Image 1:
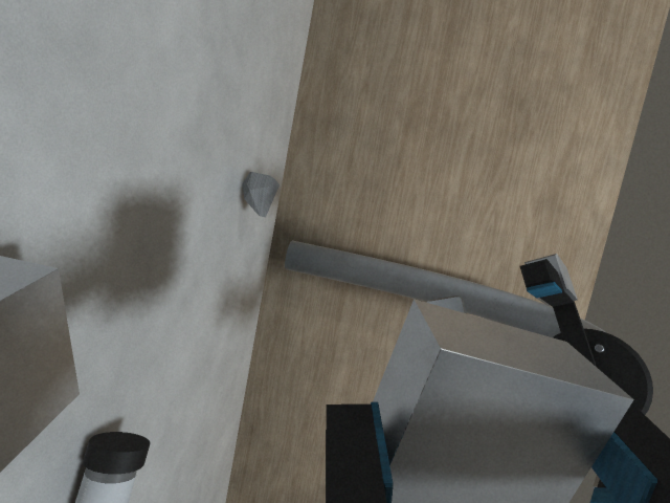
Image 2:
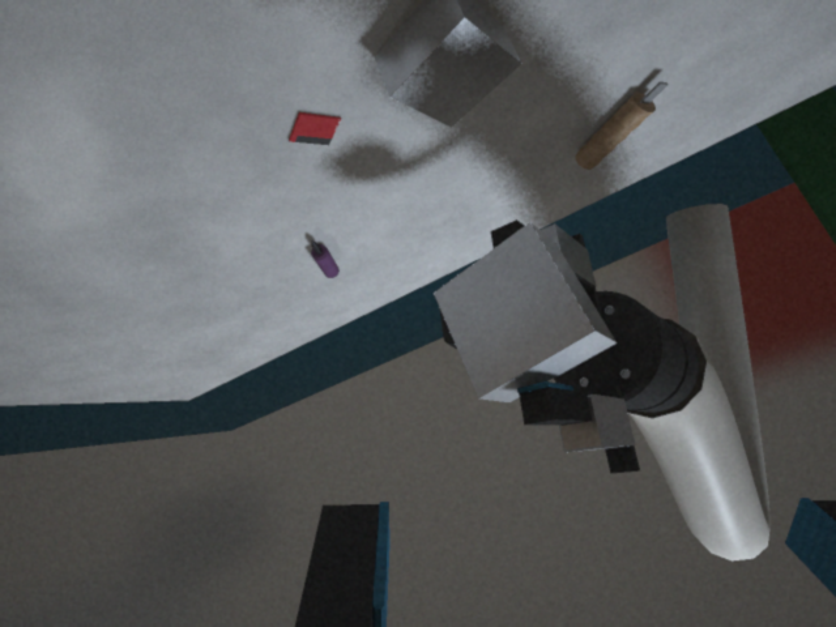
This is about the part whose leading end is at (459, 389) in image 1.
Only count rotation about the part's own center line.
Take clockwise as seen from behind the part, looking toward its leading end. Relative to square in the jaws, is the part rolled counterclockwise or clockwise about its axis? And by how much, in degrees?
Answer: clockwise, 17 deg
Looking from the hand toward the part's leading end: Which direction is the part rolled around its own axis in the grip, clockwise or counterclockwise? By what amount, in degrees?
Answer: clockwise, 17 deg
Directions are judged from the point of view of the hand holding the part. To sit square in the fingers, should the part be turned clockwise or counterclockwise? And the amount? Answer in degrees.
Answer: counterclockwise, 17 deg
